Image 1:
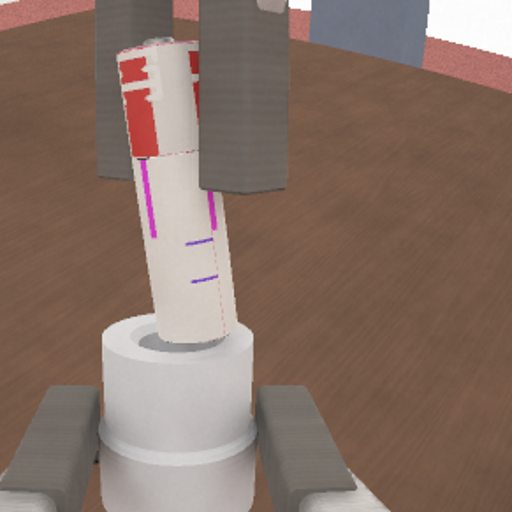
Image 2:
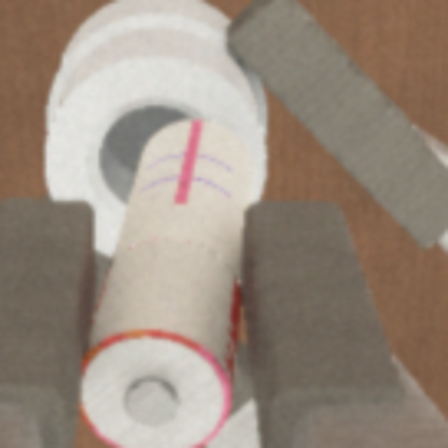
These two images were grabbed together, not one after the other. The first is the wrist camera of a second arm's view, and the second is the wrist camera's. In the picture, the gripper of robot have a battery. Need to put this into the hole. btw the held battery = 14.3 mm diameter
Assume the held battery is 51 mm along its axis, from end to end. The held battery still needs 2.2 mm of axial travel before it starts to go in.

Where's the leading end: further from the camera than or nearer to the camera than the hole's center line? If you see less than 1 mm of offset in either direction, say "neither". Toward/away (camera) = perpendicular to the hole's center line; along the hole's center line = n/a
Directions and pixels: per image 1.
nearer
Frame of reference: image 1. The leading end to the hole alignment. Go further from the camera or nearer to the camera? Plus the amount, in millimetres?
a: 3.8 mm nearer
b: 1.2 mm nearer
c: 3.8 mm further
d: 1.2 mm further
c
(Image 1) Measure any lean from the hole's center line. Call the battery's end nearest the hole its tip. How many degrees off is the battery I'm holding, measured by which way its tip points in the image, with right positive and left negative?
8°
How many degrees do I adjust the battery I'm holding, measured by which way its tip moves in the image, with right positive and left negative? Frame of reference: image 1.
-8°
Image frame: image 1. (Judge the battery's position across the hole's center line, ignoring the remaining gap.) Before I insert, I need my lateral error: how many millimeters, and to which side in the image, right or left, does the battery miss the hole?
3.7 mm, right
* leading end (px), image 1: [198, 330]
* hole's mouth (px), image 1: [177, 335]
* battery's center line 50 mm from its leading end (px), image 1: [158, 46]
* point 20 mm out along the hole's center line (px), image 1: [177, 228]
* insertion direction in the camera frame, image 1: [0.00, 0.96, 0.28]
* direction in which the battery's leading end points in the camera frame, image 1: [0.14, 0.95, 0.28]
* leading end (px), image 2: [197, 171]
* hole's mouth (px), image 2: [155, 164]
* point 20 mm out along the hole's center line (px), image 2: [152, 220]
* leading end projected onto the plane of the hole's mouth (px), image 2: [197, 165]
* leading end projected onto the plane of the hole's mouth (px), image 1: [198, 342]
